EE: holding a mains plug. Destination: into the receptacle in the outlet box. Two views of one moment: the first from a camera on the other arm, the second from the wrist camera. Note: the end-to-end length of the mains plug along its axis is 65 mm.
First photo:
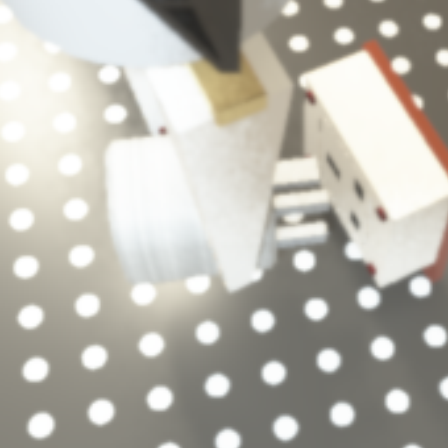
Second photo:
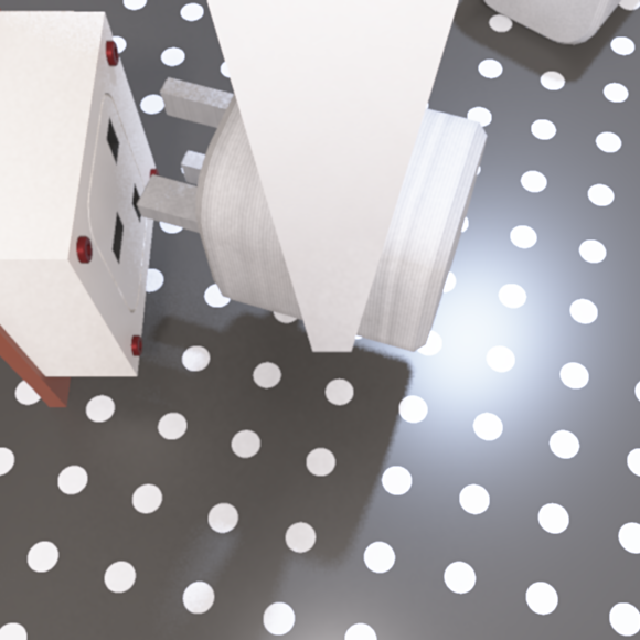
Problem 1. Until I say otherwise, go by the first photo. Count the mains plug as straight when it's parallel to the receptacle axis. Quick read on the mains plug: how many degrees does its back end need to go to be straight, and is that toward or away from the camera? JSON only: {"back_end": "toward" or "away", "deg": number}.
{"back_end": "toward", "deg": 8}
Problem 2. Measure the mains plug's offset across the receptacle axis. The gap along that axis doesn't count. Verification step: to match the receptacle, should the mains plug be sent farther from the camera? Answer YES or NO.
YES
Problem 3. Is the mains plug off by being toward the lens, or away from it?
Toward the lens, 10.3 mm.
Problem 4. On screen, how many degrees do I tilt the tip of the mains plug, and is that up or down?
16°, up
